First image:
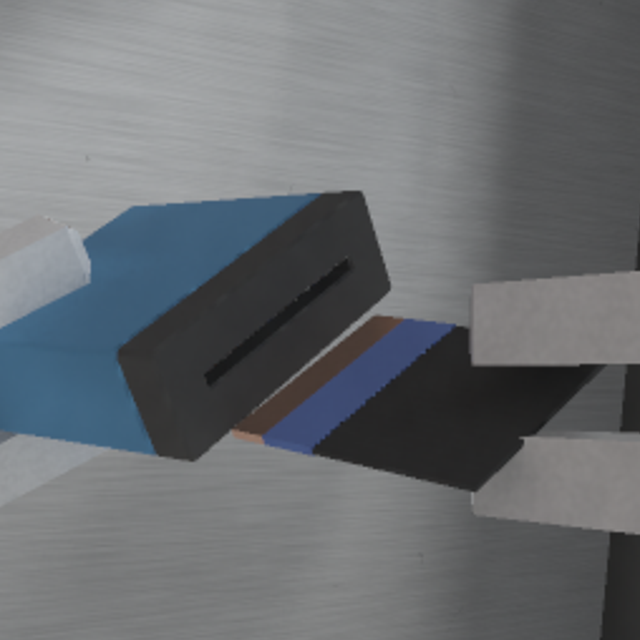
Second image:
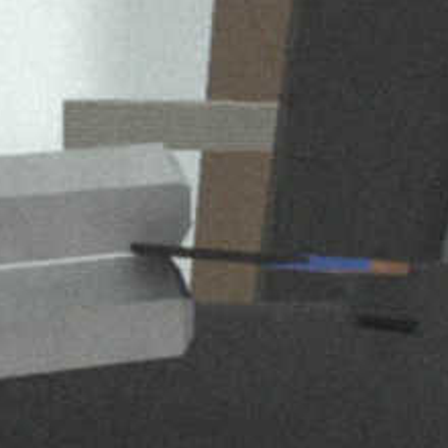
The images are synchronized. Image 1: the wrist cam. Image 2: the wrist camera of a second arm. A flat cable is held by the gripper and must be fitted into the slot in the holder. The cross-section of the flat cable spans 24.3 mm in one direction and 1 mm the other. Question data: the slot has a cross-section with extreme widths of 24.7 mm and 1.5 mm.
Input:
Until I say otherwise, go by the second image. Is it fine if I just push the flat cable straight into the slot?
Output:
Not yet. Swing the flat cable's rear end 4 degrees down in the image, pivoting on its leading end. Move the flat cable 6 mm down in the image and 1 mm away from the camera. Then guide it straight in.

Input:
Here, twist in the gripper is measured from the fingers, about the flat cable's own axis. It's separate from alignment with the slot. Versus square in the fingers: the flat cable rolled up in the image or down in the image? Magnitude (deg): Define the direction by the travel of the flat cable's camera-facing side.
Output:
up, 29 degrees

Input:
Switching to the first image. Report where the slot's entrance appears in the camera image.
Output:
(283,319)

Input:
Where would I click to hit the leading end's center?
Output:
(307,373)

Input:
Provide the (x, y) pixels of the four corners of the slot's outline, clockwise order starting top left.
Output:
(206,374), (348,257), (352,269), (211,387)

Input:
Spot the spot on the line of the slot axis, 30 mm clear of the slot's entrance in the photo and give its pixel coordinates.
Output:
(559,328)

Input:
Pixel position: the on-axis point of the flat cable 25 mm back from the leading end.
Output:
(530,411)

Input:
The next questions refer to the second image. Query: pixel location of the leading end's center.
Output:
(371,268)

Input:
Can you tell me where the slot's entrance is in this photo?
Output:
(381,324)

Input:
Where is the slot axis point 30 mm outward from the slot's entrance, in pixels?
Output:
(110,323)

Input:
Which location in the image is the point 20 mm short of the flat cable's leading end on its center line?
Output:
(192,253)

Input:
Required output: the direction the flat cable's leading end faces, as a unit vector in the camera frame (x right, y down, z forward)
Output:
[0.98, 0.07, 0.17]

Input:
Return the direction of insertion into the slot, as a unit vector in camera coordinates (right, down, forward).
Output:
[0.99, 0.01, 0.14]

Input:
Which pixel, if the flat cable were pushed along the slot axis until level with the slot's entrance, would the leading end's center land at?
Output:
(383,269)

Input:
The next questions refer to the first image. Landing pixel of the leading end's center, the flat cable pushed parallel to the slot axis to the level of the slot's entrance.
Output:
(297,372)
